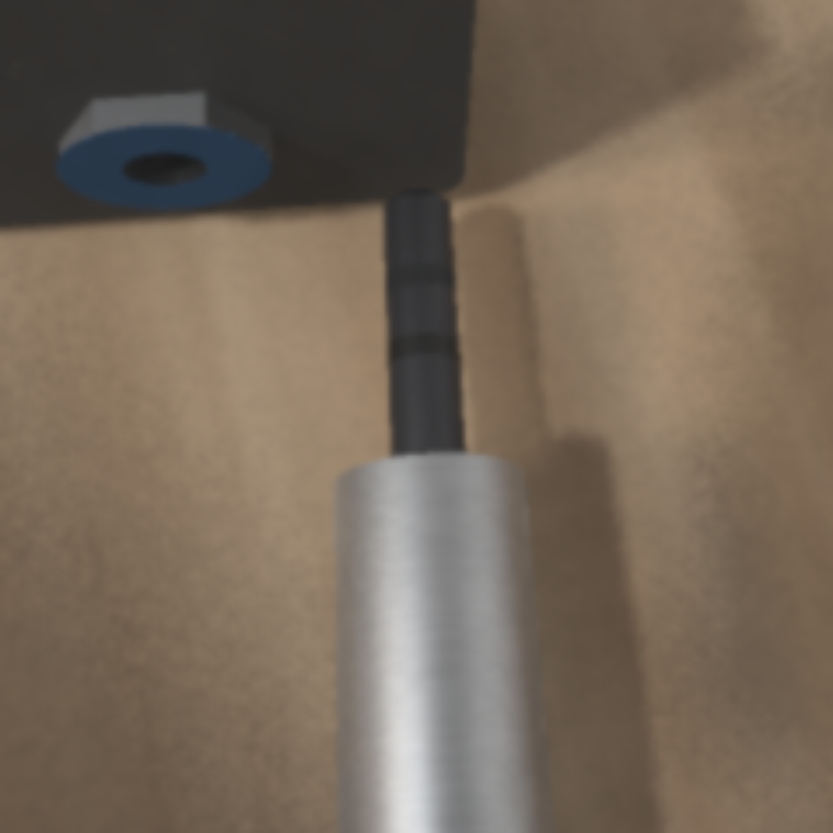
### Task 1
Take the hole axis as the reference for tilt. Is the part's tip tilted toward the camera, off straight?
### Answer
No.
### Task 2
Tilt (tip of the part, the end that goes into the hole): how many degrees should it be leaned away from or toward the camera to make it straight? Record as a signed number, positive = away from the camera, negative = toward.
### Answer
-4°
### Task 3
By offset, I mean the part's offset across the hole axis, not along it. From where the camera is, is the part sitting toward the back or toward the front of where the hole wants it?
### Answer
back
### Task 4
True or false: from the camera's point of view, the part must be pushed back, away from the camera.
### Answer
False
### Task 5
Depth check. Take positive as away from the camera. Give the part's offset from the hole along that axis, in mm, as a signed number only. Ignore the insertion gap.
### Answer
+5
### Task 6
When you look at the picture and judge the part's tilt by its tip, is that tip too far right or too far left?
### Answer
The tip is too far right.
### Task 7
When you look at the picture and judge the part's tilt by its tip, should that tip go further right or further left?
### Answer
The tip should go further left.
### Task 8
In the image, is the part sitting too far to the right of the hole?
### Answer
Yes
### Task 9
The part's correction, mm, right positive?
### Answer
-12 mm
